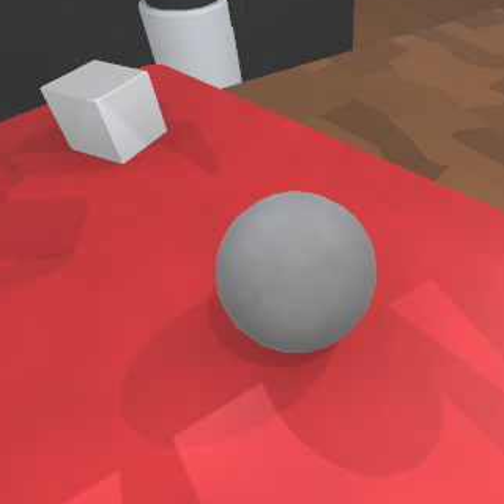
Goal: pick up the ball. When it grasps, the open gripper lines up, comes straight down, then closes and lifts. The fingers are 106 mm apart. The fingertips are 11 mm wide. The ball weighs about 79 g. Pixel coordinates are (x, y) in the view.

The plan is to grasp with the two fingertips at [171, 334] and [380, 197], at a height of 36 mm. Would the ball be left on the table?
No.
